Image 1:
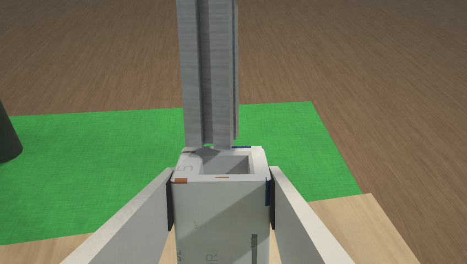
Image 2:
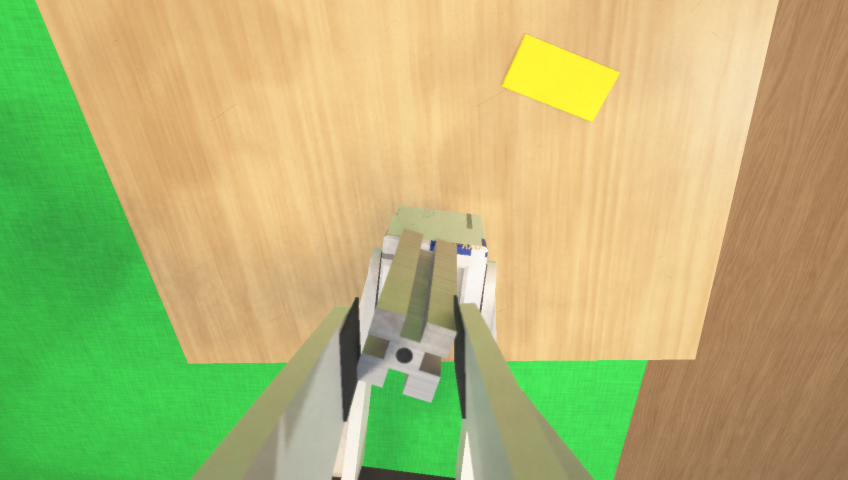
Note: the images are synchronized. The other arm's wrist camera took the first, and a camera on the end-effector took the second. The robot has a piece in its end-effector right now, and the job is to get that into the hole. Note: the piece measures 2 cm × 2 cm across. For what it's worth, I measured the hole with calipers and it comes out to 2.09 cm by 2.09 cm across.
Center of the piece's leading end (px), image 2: (422, 261)
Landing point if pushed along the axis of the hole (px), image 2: (422, 257)
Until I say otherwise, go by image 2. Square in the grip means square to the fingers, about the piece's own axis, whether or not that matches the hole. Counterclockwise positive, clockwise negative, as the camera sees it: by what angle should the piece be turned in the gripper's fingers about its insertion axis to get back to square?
19°
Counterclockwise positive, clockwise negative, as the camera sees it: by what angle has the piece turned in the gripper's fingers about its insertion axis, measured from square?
-19°
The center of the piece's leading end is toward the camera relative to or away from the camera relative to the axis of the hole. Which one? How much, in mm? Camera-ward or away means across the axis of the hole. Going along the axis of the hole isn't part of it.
13 mm toward
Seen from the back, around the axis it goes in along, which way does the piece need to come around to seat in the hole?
Counterclockwise
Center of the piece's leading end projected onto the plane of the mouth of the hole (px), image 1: (213, 150)
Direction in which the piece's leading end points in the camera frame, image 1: [0.01, 0.95, 0.32]
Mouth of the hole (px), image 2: (433, 292)
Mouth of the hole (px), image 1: (224, 161)
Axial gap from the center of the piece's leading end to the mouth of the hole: 5 mm
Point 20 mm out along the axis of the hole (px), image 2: (431, 312)
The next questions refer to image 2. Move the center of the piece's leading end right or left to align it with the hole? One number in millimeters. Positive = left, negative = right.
-6
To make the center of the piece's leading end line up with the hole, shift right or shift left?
Right
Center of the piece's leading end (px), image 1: (213, 140)
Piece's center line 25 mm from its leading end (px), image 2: (417, 285)
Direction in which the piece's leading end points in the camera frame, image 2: [0.05, -0.27, 0.96]
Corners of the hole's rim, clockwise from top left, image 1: (202, 152), (248, 152), (250, 172), (197, 173)
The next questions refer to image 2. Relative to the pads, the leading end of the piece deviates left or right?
Right
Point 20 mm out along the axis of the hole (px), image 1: (223, 116)
